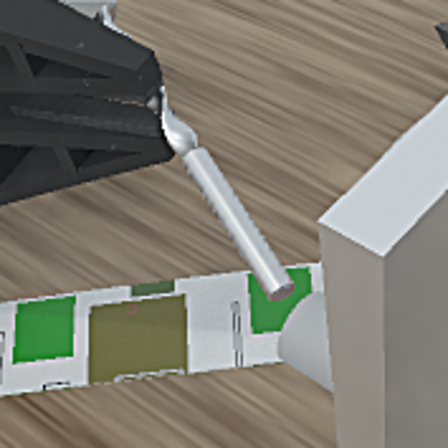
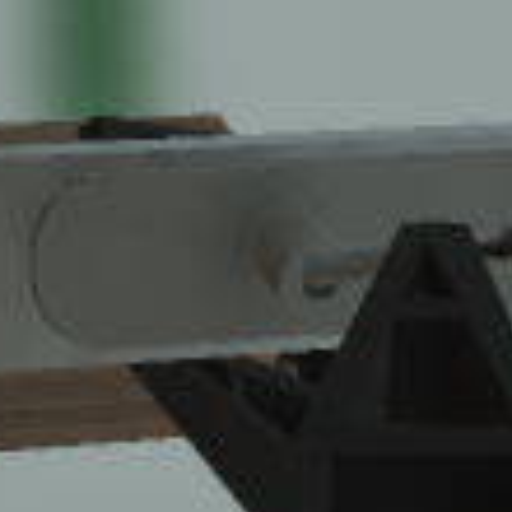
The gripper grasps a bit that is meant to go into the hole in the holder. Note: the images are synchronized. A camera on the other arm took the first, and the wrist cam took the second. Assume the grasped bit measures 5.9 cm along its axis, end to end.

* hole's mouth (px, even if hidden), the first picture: [302, 326]
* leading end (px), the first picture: [283, 294]
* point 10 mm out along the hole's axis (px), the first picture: [245, 292]
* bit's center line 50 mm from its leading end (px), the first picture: [125, 50]
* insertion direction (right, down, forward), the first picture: [0.78, 0.51, -0.36]
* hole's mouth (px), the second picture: [320, 283]
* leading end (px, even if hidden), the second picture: [315, 270]
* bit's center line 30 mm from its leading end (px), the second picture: [450, 249]
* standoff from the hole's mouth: 7 mm
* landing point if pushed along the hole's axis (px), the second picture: [301, 253]
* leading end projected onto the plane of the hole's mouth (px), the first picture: [322, 317]

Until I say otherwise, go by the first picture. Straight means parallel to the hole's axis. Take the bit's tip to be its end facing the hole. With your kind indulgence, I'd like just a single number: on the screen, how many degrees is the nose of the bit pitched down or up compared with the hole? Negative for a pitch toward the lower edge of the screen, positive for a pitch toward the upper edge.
-24°

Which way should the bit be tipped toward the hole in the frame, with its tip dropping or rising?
rising

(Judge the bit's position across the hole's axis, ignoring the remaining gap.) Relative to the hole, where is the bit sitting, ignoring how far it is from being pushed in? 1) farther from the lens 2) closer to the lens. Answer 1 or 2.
1

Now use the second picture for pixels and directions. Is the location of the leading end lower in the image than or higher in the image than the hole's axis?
higher

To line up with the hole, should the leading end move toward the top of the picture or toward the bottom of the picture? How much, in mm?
down, 4 mm
